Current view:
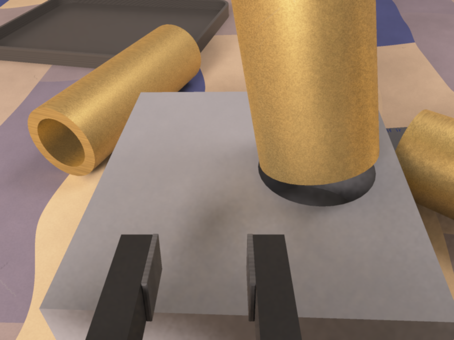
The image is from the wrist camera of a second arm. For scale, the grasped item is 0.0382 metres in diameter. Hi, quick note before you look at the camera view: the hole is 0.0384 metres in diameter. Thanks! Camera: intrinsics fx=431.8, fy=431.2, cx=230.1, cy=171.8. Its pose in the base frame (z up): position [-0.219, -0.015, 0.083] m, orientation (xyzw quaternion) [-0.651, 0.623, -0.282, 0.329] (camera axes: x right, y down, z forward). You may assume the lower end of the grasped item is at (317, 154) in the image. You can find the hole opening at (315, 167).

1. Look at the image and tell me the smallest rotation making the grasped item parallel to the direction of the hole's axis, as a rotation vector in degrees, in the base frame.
[9, -9, 0]
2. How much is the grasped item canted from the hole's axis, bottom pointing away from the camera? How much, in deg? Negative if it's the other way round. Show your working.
If it were straight, the grasped item would be seen about 54° from end-on
It's seen about 63° from end-on
Its top leans 63 - 54 = 9° away from the camera, so its bottom points towards the camera
Final answer: -9
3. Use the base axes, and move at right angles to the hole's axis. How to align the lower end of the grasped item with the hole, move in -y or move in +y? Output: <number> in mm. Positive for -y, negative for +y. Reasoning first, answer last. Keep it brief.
Move right ≈ -0.1 mm, along [-0.15, -0.99, 0.00]
Move away from the camera ≈ 0.0 mm, along [0.99, -0.15, 0.00]
y: -0.1 × -0.99 + 0.0 × -0.15 = 0.1 mm
Final answer: -0.1
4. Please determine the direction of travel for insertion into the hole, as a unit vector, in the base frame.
[0.00, 0.00, -1.00]
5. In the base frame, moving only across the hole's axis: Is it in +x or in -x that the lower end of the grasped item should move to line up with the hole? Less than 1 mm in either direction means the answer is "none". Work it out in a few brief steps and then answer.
Move right ≈ -0.1 mm, along [-0.15, -0.99, 0.00]
Move away from the camera ≈ 0.0 mm, along [0.99, -0.15, 0.00]
x: -0.1 × -0.15 + 0.0 × 0.99 = 0.0 mm
Final answer: none
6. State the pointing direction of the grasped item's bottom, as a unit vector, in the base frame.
[-0.16, -0.15, -0.97]
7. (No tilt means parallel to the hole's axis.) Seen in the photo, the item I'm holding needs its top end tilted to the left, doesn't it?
No
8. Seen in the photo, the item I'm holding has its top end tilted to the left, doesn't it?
Yes
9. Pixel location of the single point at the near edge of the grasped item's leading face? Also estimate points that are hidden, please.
(312, 185)
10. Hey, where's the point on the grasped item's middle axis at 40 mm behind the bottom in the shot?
(304, 29)
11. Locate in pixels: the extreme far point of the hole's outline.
(319, 135)
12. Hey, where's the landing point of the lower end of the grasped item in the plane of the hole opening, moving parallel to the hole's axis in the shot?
(316, 167)
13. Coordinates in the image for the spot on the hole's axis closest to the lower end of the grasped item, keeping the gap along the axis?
(317, 154)
